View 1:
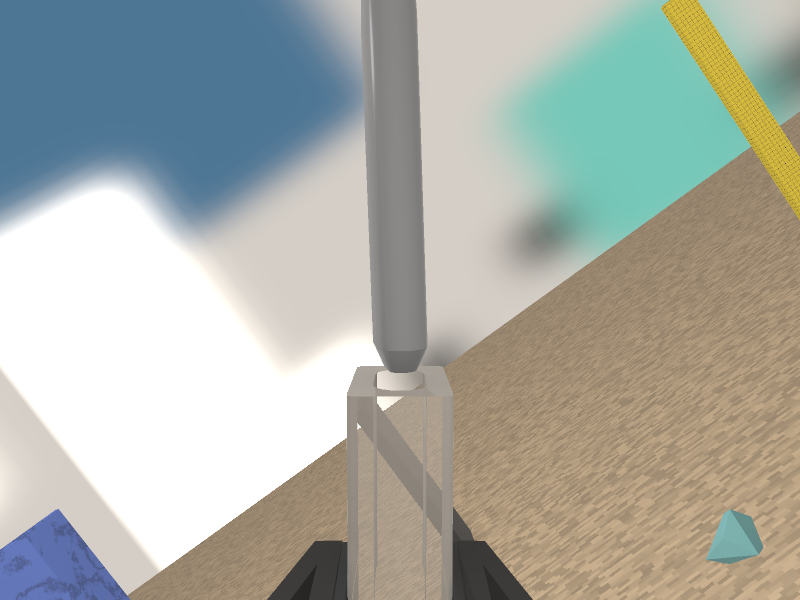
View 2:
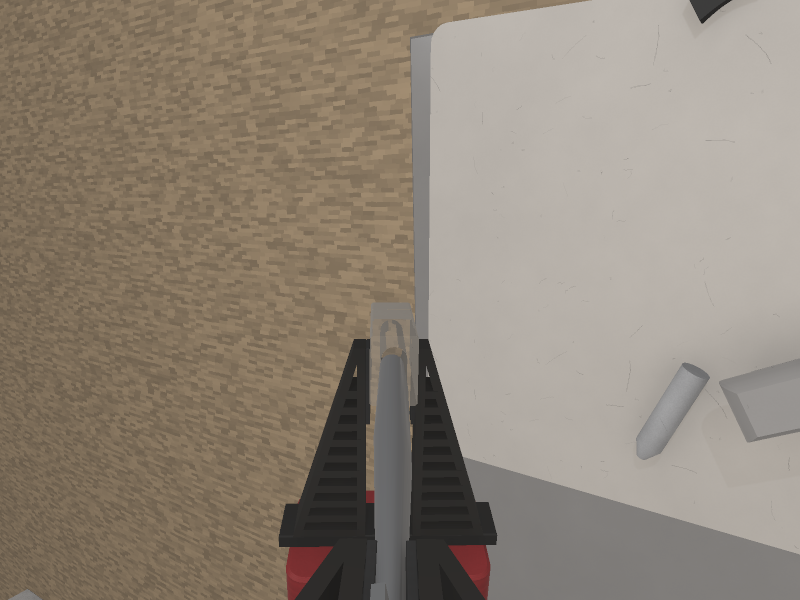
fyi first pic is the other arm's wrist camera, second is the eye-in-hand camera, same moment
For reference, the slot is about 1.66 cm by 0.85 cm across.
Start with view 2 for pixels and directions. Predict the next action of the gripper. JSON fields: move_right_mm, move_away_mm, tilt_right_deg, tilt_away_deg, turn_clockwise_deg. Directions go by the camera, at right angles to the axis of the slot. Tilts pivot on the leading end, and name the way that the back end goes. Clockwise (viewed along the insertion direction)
{"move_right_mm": 0.0, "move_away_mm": 0.1, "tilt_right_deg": 2, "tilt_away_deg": 0, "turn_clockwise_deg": 11}
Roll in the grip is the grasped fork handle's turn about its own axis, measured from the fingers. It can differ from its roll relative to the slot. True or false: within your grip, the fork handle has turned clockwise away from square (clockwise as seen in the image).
False
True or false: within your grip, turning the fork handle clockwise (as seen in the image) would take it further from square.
False
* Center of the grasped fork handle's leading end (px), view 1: [400, 367]
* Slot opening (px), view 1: [399, 379]
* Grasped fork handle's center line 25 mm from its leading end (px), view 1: [394, 215]
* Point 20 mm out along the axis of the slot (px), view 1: [399, 258]
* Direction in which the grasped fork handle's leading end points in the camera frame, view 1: [0.04, 1.00, 0.08]
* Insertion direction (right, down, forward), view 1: [0.00, 1.00, 0.07]
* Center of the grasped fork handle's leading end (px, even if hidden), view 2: [394, 373]
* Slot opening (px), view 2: [394, 371]
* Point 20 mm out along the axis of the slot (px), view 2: [396, 394]
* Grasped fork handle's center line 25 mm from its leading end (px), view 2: [393, 403]
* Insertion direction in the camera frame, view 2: [-0.04, -0.22, 0.97]
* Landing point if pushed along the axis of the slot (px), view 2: [394, 371]
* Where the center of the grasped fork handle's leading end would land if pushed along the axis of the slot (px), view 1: [400, 379]
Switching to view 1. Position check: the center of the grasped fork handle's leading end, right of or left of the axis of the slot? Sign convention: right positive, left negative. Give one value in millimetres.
0.0
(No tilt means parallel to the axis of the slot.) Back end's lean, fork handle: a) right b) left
b
